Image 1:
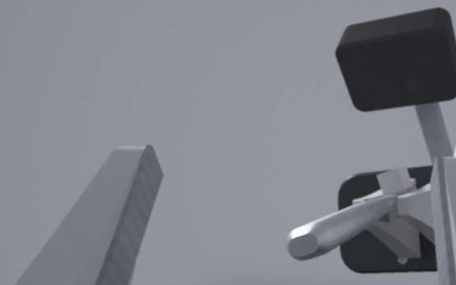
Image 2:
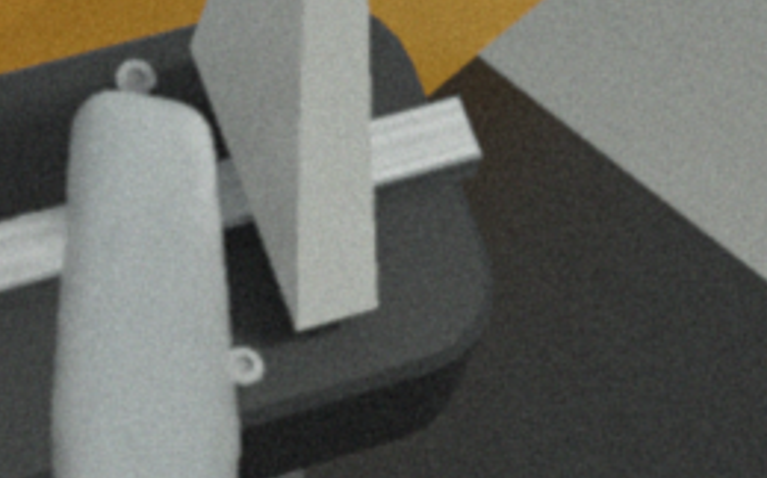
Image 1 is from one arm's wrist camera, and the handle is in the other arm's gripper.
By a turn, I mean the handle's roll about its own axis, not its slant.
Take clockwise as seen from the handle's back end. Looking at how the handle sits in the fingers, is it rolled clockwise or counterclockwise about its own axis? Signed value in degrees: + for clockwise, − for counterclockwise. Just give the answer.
+13
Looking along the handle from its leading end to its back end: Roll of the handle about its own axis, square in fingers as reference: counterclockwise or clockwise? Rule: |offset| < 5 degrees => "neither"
Counterclockwise
